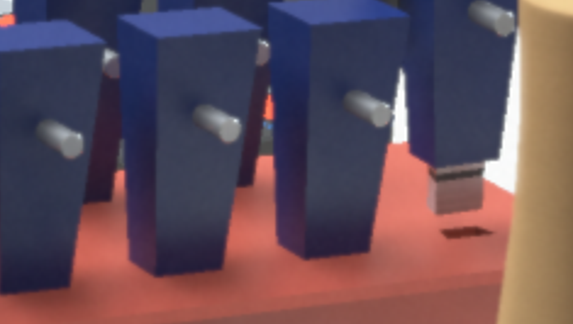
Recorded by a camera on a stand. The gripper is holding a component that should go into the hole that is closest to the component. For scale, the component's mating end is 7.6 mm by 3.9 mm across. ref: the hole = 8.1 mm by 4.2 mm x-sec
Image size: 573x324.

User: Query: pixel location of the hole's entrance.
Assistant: (464, 232)

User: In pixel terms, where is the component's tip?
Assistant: (452, 209)

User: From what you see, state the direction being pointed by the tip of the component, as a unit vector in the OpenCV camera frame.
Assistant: [0.00, 0.94, 0.34]

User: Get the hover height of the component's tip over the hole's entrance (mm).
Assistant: 2.3

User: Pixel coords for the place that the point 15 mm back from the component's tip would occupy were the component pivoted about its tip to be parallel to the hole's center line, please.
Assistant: (460, 105)

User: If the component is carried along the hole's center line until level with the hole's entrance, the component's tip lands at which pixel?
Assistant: (451, 224)

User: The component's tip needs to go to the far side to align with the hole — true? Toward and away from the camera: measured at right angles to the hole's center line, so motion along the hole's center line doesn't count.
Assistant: no

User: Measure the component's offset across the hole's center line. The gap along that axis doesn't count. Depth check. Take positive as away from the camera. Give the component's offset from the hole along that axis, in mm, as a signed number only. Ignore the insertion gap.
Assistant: +3.1
